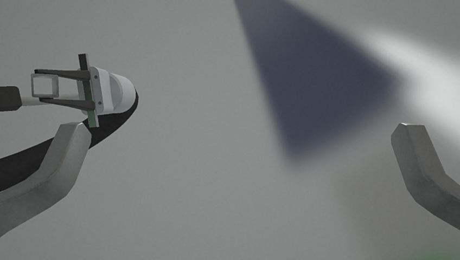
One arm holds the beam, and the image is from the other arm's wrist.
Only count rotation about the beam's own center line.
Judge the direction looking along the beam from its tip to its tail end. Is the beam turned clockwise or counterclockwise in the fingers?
Clockwise
